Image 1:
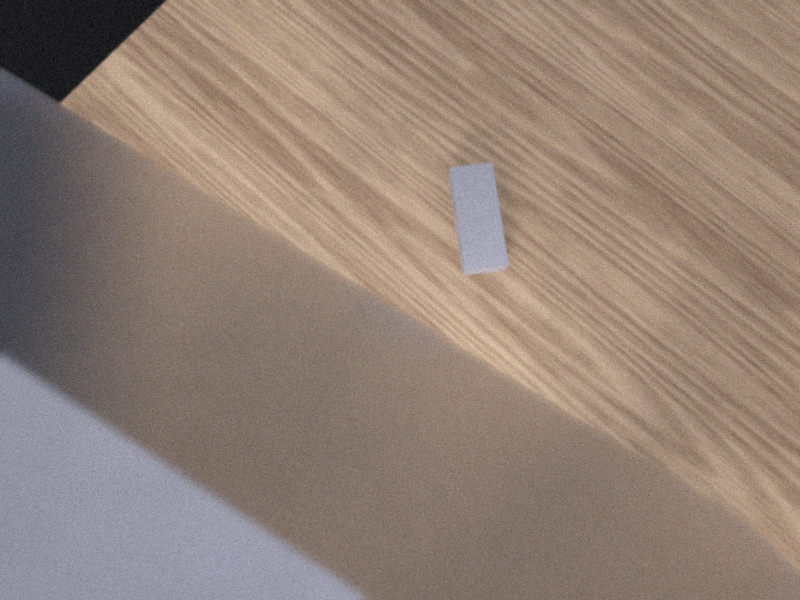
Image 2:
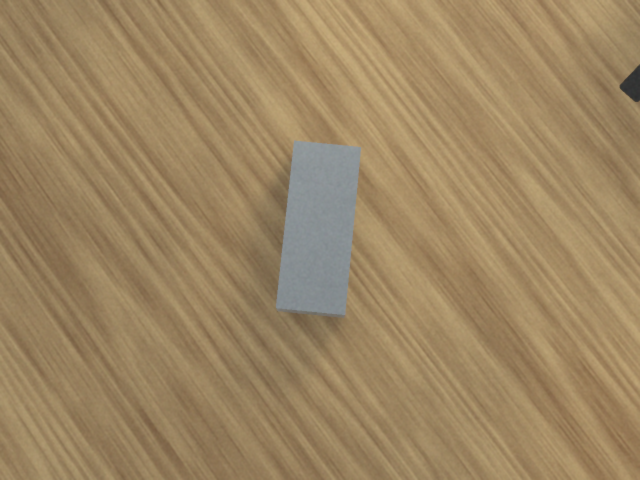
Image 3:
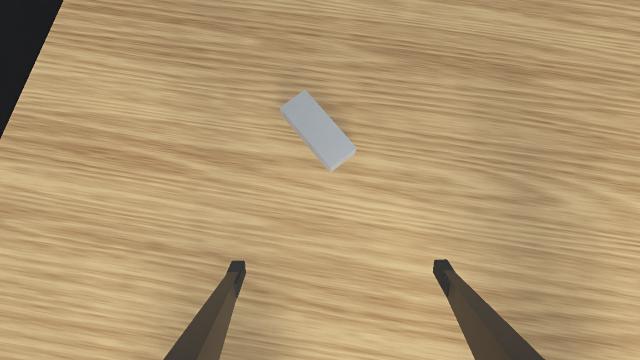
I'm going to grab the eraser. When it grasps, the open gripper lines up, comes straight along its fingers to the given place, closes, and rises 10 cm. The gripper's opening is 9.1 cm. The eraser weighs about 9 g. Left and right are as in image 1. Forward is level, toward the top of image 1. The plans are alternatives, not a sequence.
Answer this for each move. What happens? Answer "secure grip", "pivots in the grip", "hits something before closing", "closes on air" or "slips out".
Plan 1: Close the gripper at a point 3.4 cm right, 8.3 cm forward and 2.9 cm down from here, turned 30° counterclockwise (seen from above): secure grip
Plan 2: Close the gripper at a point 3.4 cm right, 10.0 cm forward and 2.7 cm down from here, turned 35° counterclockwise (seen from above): secure grip
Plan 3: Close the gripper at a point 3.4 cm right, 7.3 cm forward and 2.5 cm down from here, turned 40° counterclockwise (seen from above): secure grip
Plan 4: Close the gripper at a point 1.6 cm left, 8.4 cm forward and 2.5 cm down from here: hits something before closing
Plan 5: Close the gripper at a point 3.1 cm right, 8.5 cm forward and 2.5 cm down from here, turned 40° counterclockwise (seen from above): secure grip
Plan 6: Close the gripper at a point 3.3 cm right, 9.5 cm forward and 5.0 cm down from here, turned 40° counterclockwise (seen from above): hits something before closing
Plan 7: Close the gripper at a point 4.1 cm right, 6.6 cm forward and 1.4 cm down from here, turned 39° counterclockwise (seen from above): closes on air
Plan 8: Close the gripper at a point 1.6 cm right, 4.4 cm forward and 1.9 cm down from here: closes on air
